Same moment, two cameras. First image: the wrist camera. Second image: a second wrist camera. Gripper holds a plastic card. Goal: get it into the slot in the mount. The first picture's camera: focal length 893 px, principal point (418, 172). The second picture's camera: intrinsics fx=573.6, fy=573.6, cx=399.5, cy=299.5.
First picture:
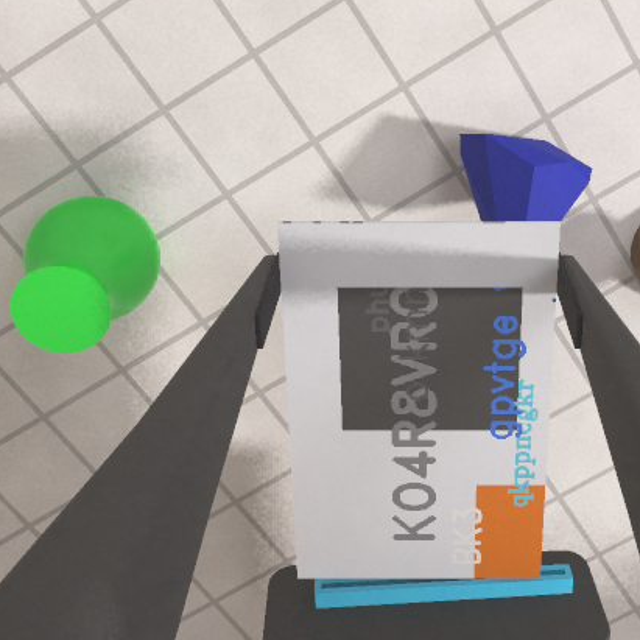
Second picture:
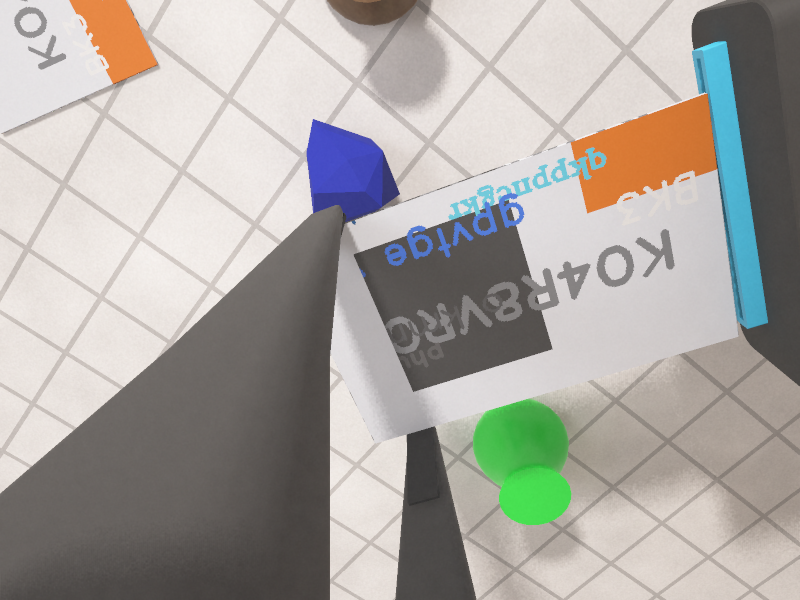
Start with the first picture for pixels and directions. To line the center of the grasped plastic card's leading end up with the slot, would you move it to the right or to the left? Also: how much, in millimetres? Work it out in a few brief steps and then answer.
Tip at (418, 577), slot at (444, 578)
Gap along the axis ≈ 0.2 mm
Pushed straight in, it lands at (418, 578)
Its miss has a component of 25.4 px to the left
Scale that way ≈ 4.48 px/mm
Offset = 25.4 / 4.48 = 5.7 mm
Answer: Right, 5.7 mm
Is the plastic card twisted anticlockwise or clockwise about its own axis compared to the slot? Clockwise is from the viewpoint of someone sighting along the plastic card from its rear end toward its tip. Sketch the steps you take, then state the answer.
Across its tip, its midline runs from (304, 577) to (533, 577)
Matched to the slot, that would run from (303, 584) to (532, 571)
So it's rolled about 4° clockwise
Answer: Clockwise
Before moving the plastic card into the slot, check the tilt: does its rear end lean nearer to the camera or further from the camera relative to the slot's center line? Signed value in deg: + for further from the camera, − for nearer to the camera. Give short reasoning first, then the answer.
Tip at (418, 577)
50 mm back along its center line: (418, 384)
If it were straight, that would be at (418, 384)
The difference has a component of 0.0 px further from the camera
At about 2.72 px/mm, that's 0.0 / 2.72 = 0.0 mm
Its rear end leans asin(0.0 / 50) = 0° that way
Answer: 0
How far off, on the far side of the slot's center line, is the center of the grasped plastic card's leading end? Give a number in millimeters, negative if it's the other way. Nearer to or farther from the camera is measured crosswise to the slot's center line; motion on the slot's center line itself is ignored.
0.0
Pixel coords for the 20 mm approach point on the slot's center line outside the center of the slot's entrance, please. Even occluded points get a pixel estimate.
(445, 505)
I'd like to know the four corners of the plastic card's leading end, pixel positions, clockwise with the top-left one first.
(304, 576), (533, 576), (533, 579), (303, 579)
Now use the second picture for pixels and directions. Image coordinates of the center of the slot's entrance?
(721, 199)
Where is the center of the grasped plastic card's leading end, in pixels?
(724, 225)
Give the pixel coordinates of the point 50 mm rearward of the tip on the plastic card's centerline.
(485, 303)
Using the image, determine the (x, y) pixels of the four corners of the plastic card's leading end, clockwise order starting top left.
(706, 99), (709, 100), (738, 331), (736, 329)
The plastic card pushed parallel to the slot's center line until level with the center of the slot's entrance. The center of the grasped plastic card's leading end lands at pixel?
(724, 225)
